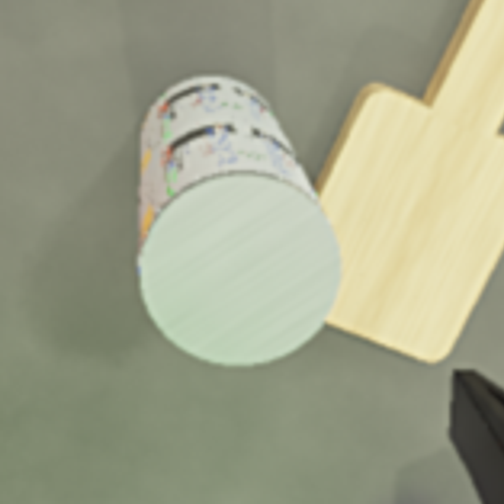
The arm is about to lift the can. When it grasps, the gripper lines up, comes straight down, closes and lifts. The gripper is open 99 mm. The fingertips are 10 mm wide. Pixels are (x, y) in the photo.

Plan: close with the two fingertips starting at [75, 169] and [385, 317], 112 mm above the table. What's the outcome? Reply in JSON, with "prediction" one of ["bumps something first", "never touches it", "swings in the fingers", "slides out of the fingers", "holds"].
{"prediction": "holds"}
